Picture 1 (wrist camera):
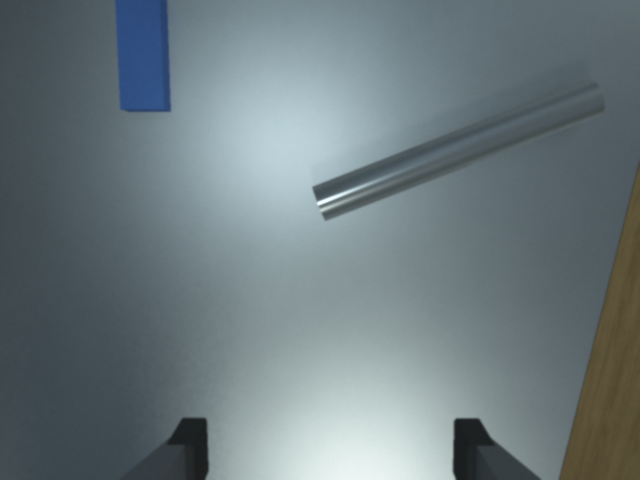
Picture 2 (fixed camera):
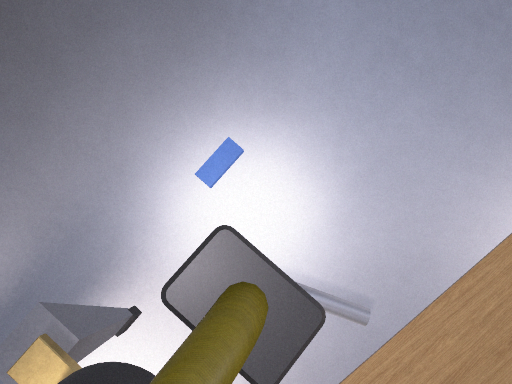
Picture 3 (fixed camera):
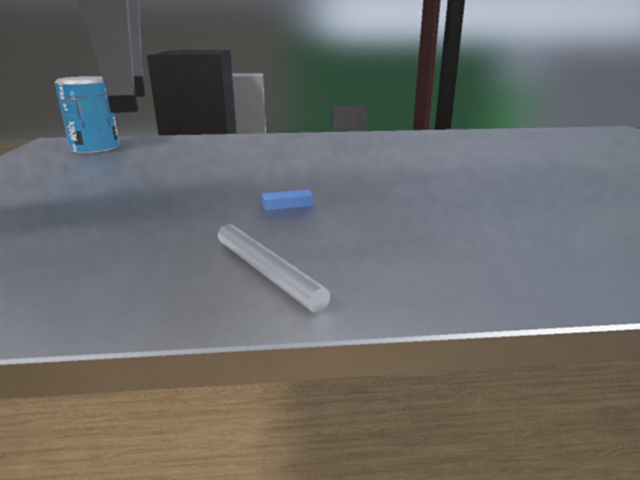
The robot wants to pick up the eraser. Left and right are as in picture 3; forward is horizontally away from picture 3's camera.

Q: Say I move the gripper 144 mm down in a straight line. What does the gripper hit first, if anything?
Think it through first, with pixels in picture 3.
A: Path of the gripper's tip: [129, 103] to [157, 270]
Height above the table: 128 mm to -16 mm
After 129 mm, a finger hits the table at [141, 278].
Answer: The table
